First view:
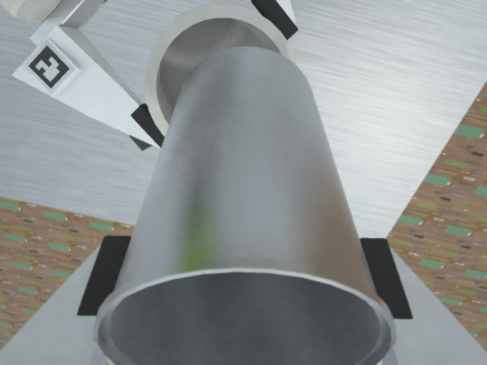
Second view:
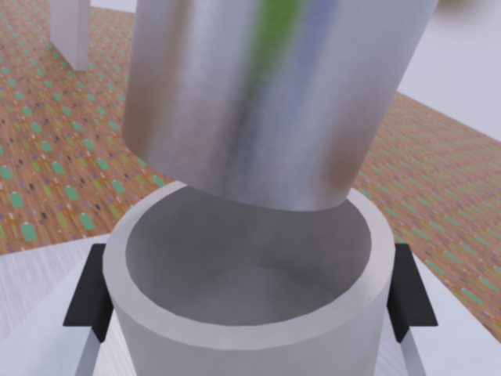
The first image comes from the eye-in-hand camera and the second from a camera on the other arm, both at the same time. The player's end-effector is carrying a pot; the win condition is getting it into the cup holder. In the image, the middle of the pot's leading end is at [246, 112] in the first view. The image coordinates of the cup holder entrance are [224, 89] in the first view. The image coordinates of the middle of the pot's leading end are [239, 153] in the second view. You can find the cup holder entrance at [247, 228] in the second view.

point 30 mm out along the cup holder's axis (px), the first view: [234, 107]
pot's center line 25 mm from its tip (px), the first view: [245, 153]
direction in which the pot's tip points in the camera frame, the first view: [0.01, -0.68, 0.73]
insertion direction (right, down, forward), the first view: [-0.16, -0.42, 0.89]
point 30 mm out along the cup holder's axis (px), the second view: [238, 99]
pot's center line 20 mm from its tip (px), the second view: [264, 65]
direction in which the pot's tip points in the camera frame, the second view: [-0.28, 0.89, 0.37]
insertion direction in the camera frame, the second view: [0.05, 0.86, 0.51]
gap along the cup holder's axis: 14.8 mm
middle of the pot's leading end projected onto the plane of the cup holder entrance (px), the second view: [243, 207]
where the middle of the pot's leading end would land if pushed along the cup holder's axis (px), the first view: [240, 103]
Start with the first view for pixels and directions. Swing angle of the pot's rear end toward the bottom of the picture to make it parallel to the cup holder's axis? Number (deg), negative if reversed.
-18
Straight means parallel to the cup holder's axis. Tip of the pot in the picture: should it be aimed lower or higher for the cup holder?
lower
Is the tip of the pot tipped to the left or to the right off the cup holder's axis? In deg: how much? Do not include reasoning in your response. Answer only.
9 degrees right
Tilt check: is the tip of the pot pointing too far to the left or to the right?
right
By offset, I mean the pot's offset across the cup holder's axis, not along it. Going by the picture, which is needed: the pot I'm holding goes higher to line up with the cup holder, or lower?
higher
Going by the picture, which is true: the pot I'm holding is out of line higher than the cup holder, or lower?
lower
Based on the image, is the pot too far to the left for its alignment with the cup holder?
No
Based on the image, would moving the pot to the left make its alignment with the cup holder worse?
No
